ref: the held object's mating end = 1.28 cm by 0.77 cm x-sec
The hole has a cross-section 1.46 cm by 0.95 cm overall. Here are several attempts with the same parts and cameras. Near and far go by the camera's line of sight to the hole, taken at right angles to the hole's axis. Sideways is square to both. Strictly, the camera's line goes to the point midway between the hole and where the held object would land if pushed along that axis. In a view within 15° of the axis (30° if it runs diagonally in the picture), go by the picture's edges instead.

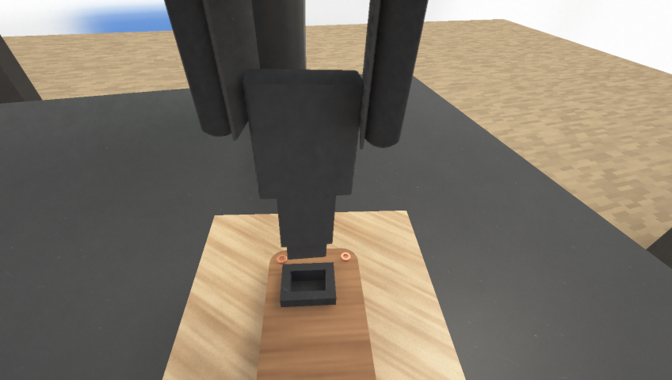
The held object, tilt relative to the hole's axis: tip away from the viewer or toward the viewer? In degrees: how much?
toward, 2°
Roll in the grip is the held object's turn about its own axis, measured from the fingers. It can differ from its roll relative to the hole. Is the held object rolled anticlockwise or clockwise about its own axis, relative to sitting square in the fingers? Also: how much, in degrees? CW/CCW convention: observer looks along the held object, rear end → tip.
anticlockwise, 12°
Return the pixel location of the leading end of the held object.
[306, 249]
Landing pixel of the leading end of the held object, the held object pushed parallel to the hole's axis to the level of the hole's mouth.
[307, 287]
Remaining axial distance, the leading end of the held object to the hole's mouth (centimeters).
2.46 cm

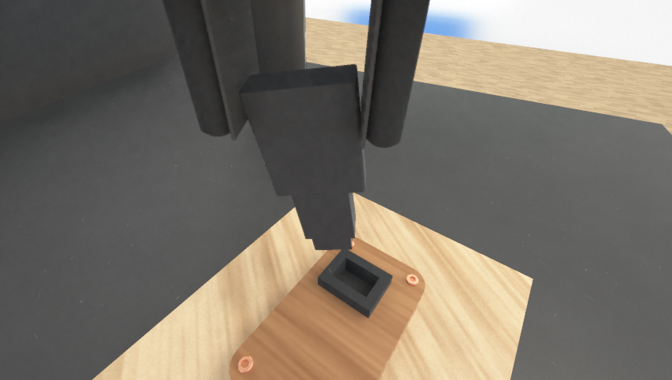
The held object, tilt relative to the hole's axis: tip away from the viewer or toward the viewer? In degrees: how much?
away, 3°
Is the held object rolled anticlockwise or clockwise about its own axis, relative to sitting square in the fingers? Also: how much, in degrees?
0°
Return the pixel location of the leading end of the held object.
[334, 241]
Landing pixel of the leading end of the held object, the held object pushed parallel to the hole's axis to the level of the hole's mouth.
[333, 260]
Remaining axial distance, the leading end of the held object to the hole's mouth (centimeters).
1.18 cm

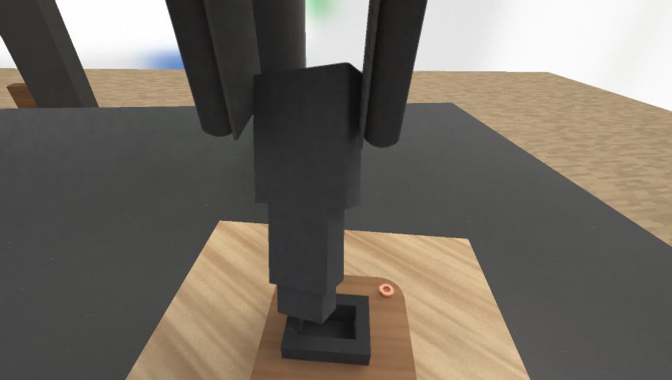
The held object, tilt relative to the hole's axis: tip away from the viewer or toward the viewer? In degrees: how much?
toward, 29°
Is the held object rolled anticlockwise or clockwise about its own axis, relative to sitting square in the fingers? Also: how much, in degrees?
clockwise, 23°
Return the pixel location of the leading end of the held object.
[307, 311]
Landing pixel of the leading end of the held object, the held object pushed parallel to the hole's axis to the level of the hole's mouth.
[307, 318]
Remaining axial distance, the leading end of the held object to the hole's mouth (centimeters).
0.31 cm

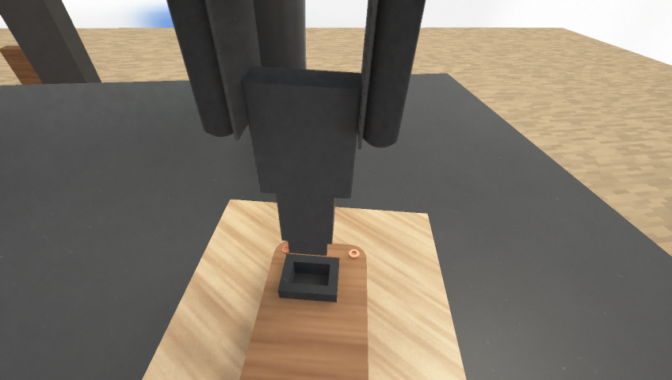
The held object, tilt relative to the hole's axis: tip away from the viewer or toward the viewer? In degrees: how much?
0°
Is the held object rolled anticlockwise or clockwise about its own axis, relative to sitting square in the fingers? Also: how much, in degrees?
0°
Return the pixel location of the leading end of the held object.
[309, 245]
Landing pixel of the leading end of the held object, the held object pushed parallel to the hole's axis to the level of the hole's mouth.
[310, 273]
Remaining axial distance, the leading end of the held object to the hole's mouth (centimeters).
1.69 cm

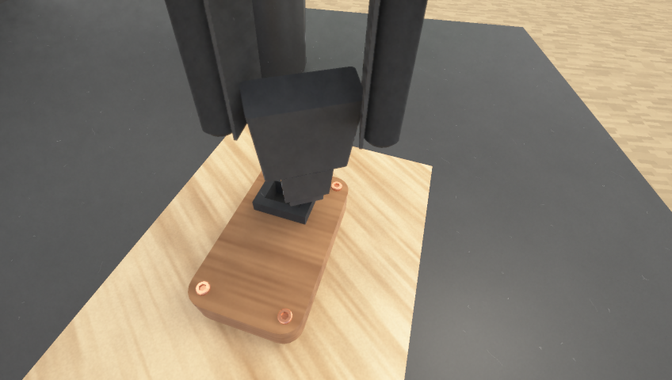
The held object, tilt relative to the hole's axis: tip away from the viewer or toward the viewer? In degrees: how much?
away, 17°
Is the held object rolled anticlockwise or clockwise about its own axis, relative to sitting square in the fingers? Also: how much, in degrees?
anticlockwise, 19°
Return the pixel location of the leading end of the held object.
[304, 194]
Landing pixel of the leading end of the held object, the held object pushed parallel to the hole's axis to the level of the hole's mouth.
[304, 197]
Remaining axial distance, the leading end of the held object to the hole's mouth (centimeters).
0.20 cm

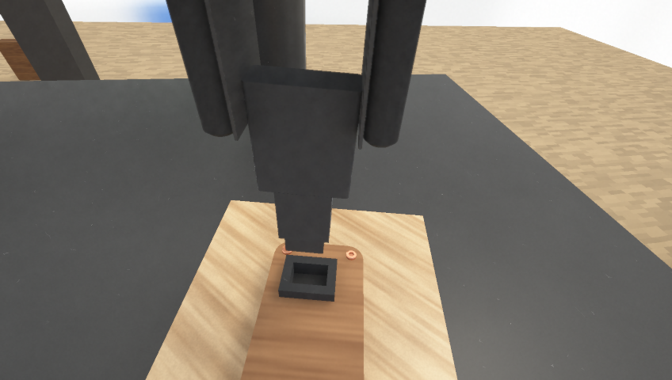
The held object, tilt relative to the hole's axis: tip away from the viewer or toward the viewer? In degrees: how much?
away, 1°
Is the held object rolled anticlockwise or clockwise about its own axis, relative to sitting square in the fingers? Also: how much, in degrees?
0°
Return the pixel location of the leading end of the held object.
[305, 243]
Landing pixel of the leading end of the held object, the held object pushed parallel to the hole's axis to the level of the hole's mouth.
[306, 277]
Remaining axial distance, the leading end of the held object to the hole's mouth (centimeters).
2.15 cm

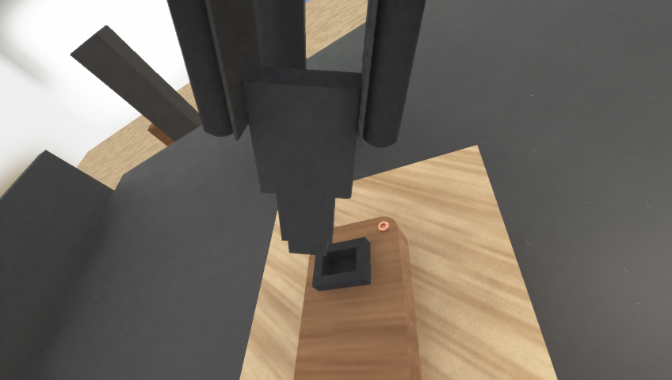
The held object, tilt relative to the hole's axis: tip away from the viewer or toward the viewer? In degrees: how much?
away, 15°
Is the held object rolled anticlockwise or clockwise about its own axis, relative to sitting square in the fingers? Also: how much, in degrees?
0°
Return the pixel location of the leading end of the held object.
[309, 245]
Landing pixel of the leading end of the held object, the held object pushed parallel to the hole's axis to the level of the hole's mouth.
[330, 263]
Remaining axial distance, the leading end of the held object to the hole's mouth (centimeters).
1.51 cm

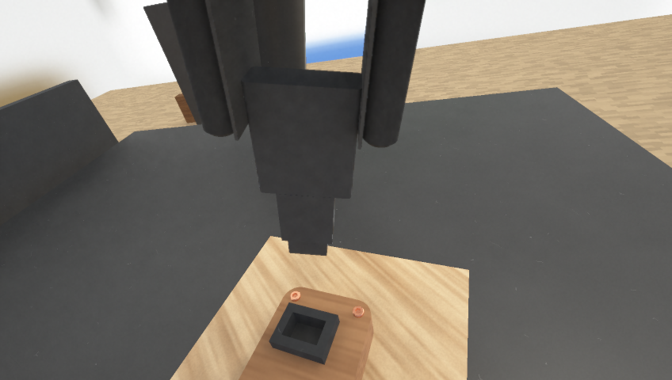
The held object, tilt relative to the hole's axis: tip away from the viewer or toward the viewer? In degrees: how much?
away, 8°
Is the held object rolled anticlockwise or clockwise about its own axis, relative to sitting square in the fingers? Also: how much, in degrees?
0°
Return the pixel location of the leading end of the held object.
[309, 245]
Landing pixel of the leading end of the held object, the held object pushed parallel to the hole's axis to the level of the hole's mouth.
[324, 297]
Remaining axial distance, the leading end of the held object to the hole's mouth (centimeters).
3.12 cm
